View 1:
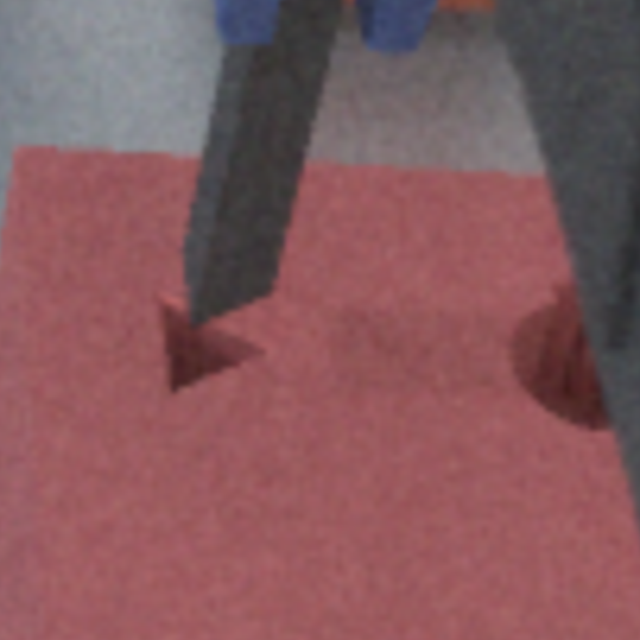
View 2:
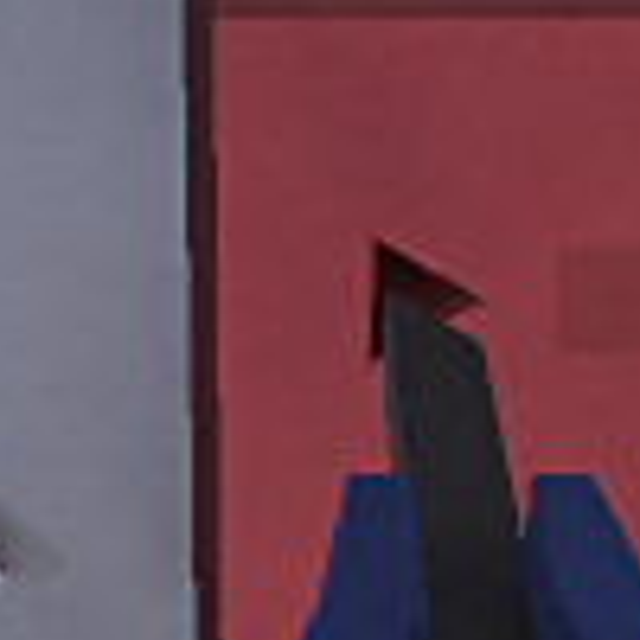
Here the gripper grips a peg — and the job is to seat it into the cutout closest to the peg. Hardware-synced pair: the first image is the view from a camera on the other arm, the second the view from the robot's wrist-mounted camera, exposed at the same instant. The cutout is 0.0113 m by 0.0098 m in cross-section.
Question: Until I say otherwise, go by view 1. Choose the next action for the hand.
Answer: It's lined up and straight, so push it straight in.
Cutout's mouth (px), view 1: (200, 344)
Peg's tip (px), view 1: (214, 291)
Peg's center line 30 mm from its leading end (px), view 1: (266, 63)
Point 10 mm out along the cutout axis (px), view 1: (216, 273)
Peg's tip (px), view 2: (417, 343)
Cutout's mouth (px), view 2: (411, 303)
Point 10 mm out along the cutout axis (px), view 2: (417, 345)
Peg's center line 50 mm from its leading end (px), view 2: (457, 626)
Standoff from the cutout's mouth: 8 mm
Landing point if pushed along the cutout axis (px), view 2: (412, 308)
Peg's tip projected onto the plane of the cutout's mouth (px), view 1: (202, 348)

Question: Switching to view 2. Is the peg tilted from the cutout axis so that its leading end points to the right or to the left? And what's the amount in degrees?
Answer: 0°
